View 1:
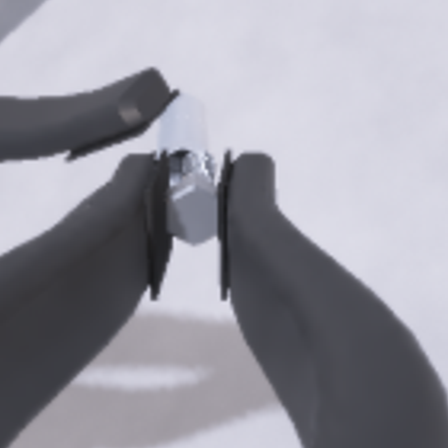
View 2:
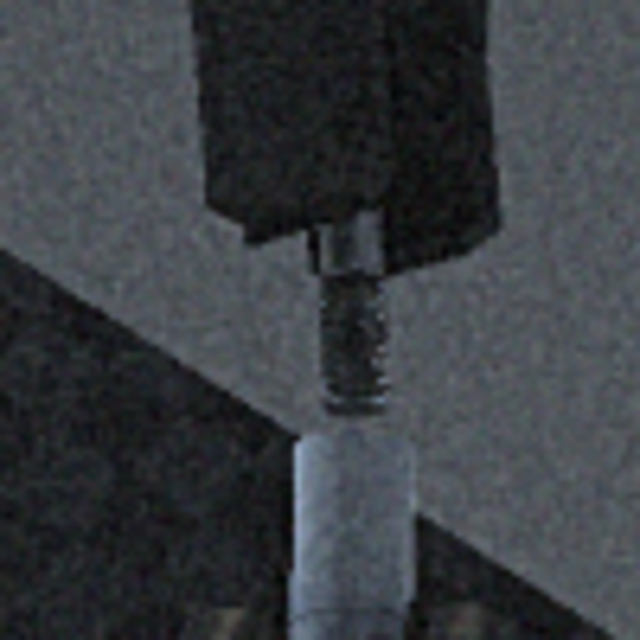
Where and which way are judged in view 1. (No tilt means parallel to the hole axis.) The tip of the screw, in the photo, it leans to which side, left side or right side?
right
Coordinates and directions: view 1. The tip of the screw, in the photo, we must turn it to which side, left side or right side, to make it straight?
left
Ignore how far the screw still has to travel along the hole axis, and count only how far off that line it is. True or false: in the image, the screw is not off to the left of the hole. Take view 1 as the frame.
True
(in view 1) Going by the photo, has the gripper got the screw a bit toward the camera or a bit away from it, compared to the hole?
A bit toward the camera, 1.9 mm.
